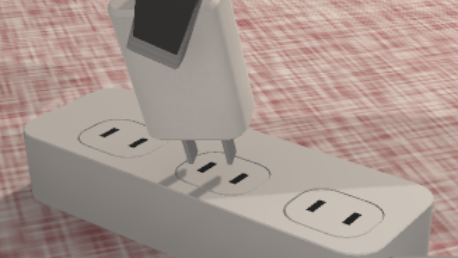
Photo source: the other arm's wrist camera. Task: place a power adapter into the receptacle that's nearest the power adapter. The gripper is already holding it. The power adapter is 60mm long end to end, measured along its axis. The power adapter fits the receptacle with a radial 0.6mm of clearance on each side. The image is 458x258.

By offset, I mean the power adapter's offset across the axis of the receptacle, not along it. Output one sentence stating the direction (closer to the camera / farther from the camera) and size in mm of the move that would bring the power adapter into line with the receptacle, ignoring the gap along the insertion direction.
Move it 2.8 mm closer to the camera.
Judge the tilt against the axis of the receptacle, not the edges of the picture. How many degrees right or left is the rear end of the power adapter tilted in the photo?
10° left.
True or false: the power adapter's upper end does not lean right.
true
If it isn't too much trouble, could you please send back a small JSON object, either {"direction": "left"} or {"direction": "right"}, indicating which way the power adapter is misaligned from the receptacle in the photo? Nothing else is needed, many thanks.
{"direction": "left"}
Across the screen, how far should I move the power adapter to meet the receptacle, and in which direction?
2.9 mm to the right
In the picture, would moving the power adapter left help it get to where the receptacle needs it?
No
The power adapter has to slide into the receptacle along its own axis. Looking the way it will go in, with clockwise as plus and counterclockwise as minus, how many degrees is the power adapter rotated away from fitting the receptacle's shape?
-23°
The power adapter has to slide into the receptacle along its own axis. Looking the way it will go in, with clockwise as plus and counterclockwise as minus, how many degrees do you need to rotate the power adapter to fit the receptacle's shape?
+23°
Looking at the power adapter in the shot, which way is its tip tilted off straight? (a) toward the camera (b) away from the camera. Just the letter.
b
